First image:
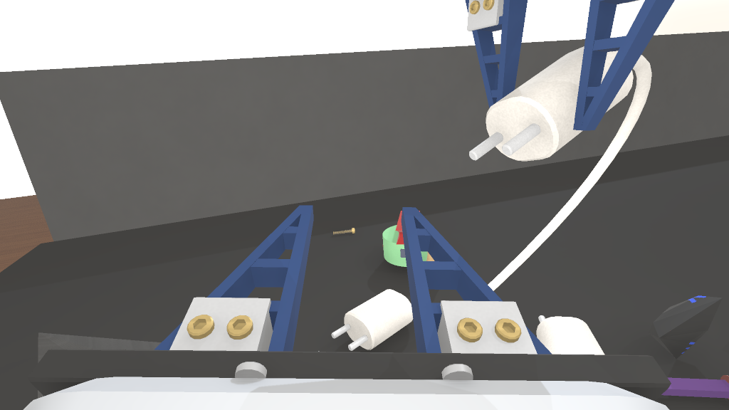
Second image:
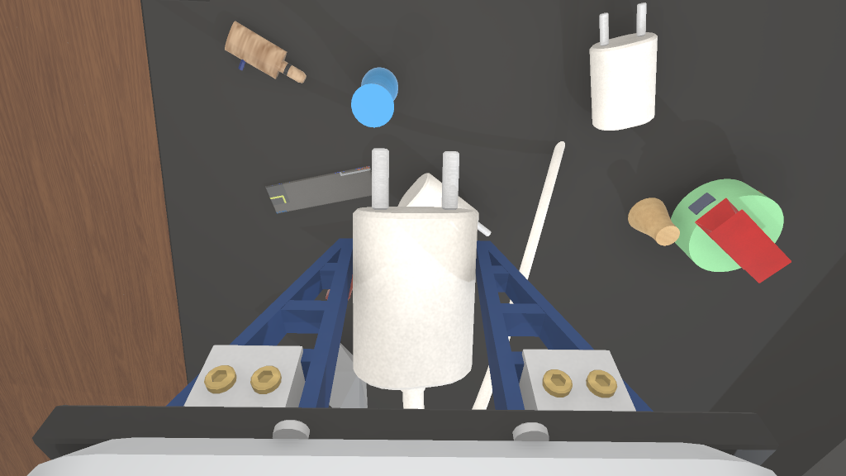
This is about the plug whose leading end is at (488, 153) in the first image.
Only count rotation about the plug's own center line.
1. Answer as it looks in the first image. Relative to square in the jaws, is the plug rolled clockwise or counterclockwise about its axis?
Counterclockwise

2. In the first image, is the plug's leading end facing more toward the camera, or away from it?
Toward

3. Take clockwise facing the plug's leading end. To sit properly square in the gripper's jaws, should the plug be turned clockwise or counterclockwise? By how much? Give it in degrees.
15 deg clockwise

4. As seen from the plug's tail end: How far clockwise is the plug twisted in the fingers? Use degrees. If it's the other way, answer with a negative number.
15

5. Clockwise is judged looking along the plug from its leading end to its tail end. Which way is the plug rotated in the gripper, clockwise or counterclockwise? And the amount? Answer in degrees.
15 deg counterclockwise
